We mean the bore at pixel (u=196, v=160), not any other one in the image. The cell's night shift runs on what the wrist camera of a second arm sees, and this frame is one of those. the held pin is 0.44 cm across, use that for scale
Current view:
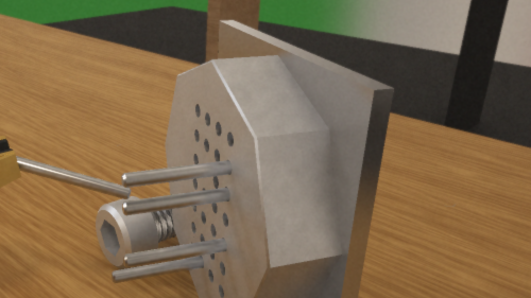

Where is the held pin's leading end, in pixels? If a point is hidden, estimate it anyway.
(129, 194)

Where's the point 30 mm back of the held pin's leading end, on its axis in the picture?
(44, 170)

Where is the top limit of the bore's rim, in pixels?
(195, 153)

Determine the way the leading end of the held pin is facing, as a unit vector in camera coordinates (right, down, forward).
[0.95, 0.28, 0.14]

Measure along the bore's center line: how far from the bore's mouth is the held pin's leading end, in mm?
26.0 mm

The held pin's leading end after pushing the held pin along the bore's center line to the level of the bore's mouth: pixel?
(200, 184)

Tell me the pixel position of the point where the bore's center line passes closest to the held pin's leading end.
(125, 168)

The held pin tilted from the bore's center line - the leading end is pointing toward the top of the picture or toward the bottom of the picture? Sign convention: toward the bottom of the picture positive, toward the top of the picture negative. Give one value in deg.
23

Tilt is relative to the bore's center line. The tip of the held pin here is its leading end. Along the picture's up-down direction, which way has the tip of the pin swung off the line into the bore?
Downward

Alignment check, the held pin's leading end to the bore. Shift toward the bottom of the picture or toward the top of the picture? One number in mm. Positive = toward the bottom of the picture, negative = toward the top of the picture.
-9.0

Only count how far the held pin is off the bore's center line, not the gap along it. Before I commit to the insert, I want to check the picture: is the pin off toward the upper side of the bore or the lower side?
It's off toward the lower side in the picture.

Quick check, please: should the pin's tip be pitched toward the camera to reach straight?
No

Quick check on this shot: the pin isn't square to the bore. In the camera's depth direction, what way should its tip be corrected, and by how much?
Away from the camera, 7°
